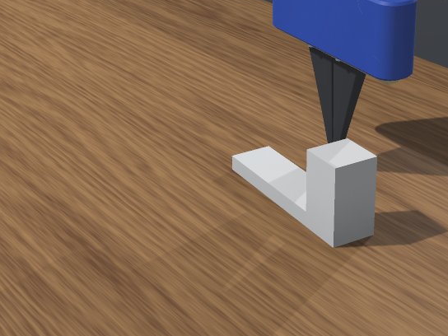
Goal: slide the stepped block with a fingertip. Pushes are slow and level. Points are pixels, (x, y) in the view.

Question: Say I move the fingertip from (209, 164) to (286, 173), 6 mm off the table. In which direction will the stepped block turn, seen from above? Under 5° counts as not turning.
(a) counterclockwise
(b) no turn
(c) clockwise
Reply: c
